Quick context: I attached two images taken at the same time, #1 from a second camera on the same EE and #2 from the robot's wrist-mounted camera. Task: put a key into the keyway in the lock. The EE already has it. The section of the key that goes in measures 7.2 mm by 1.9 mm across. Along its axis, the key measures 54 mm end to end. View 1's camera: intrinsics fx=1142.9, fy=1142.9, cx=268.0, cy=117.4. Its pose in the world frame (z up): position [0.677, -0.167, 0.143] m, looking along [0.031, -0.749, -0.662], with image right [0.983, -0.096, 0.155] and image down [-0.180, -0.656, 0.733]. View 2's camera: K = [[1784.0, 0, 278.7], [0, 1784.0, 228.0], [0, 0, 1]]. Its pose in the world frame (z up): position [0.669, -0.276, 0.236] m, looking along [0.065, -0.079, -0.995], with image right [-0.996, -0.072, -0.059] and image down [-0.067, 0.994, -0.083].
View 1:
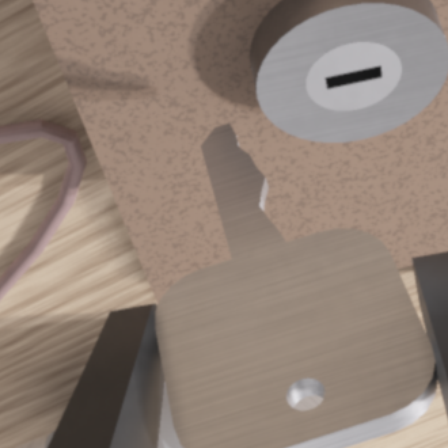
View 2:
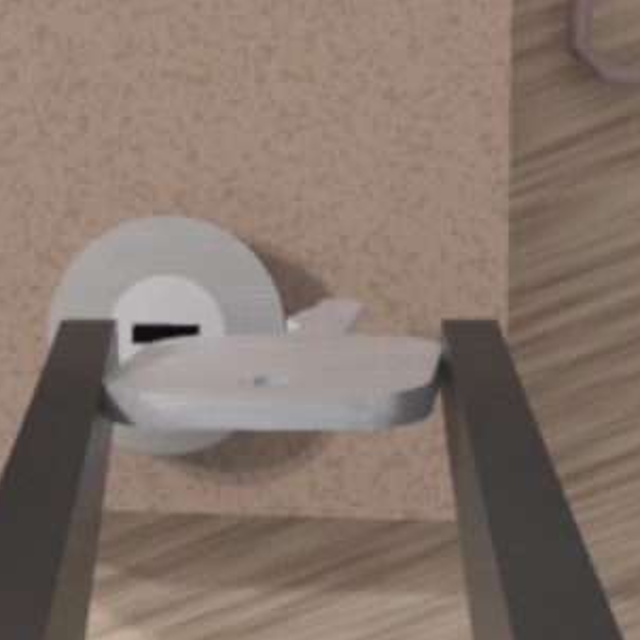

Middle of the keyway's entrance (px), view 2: [166, 334]
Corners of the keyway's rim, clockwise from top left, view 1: [325, 77], [381, 65], [382, 77], [326, 89]
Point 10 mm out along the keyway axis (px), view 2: [154, 332]
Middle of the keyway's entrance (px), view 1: [353, 77]
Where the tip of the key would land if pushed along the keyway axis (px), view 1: [222, 122]
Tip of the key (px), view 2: [334, 307]
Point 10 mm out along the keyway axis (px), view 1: [369, 132]
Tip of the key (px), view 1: [223, 130]

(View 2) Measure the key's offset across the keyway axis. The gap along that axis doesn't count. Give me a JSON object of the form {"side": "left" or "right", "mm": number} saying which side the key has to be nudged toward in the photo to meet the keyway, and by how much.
{"side": "left", "mm": 18.8}

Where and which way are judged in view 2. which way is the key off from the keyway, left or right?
right

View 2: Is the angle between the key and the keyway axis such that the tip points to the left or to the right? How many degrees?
Right, 5°

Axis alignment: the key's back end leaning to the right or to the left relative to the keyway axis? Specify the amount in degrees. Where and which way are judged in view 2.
Left, 5°
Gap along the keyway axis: 1.4 mm

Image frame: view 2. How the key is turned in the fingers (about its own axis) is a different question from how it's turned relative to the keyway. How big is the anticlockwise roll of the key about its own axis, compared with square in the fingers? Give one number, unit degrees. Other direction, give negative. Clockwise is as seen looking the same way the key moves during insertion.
1
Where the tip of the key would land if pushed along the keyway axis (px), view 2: [334, 307]

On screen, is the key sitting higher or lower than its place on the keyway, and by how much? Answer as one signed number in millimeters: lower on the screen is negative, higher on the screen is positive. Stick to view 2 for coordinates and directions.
+2.9 mm
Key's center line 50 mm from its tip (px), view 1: [312, 415]

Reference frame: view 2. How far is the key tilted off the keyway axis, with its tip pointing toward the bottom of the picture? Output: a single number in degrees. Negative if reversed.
-11

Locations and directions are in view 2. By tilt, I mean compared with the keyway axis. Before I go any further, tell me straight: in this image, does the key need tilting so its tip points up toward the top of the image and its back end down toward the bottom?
No
